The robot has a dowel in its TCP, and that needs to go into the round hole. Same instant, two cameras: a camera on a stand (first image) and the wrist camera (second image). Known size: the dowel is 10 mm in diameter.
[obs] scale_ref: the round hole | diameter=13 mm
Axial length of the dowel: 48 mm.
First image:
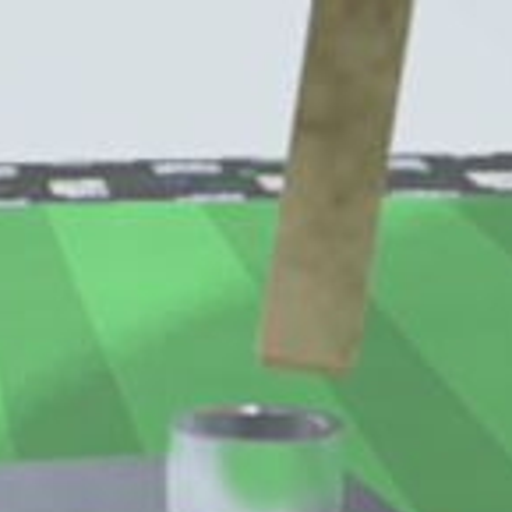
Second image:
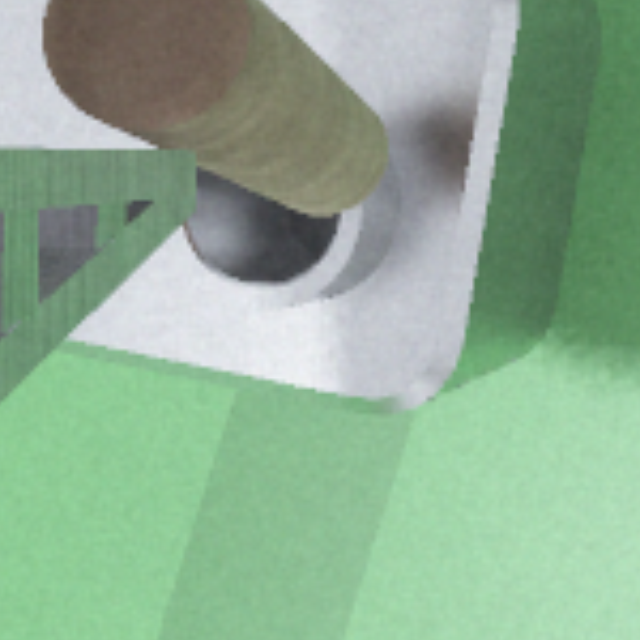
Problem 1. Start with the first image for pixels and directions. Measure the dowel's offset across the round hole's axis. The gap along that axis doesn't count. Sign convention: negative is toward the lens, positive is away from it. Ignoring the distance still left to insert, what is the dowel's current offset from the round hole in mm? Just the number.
6.8
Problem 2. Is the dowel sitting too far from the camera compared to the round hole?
Yes
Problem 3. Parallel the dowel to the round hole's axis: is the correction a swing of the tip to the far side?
yes
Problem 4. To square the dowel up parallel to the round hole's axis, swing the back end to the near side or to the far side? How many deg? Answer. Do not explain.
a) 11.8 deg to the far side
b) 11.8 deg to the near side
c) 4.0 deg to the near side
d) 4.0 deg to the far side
b
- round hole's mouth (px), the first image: (256, 423)
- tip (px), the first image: (303, 372)
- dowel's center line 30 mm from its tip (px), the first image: (352, 65)
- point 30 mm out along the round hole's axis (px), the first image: (267, 112)
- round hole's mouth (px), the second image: (260, 204)
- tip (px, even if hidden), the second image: (325, 152)
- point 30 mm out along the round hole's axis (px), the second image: (51, 219)
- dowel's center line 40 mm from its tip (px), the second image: (184, 56)
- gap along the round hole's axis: 3.6 mm
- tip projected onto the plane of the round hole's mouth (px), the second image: (343, 152)
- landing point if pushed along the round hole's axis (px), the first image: (301, 408)
